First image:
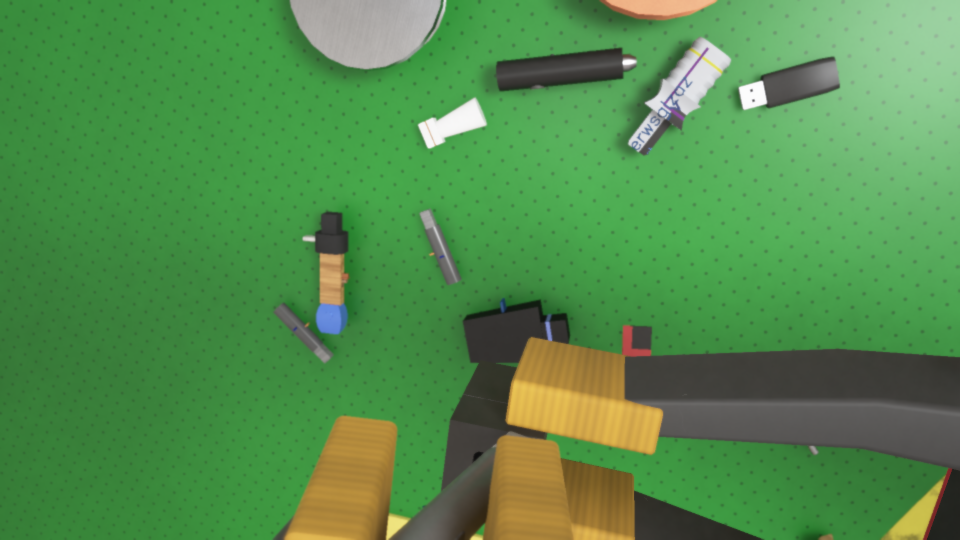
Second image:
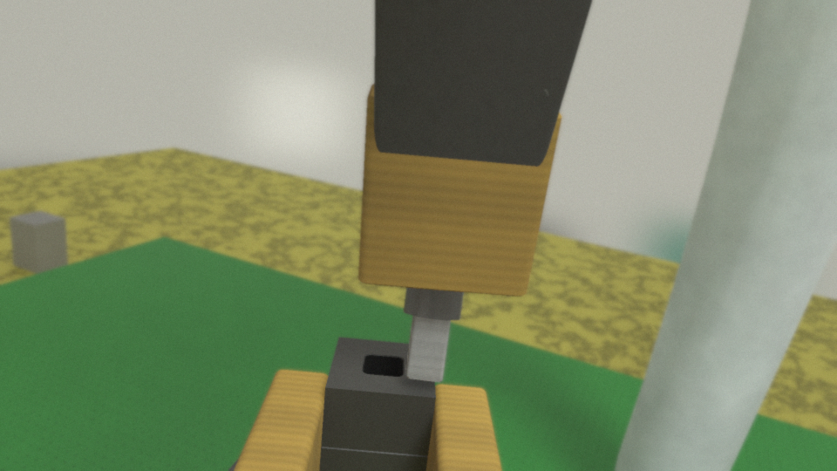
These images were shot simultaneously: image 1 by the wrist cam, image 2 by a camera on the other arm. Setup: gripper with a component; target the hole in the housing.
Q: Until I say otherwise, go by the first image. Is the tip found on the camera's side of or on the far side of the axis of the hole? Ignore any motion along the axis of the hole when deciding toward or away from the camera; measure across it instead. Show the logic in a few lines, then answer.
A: The first image: tip at (521, 449), hole at (490, 471)
The second image: tip at (423, 375), hole at (383, 364)
Let g be the gap along the axis, d the offset away from the first image's camera, and s the offset to the right in the first image
s ≈ 4.5 mm
In the first image it looks -5.6 mm out along the axis: 0.53 g + 0.85 d - 0.03 s = -5.6
In the second image it looks -1.2 mm out along the axis: 0.87 g + 0.06 d - 0.49 s = -1.2
Solving: g = 1.7 mm, d = -7.5 mm
=> camera's side
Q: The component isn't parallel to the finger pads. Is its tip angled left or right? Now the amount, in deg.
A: 26° right
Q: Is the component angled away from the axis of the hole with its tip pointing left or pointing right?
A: right
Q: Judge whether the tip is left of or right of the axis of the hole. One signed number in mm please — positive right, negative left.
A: 4.5
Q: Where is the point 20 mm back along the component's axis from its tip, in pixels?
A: (473, 498)
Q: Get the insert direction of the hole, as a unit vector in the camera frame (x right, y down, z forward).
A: [0.18, -0.26, 0.95]
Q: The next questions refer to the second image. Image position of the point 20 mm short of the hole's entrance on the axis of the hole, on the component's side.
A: (394, 259)
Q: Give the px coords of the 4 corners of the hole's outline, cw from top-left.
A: (365, 353), (403, 357), (402, 376), (362, 373)
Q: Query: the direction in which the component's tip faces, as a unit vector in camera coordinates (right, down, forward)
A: [-0.13, 0.99, 0.03]
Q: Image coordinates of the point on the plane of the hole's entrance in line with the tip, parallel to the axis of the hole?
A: (422, 384)
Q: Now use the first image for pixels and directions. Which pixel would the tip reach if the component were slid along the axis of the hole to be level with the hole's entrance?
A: (522, 445)
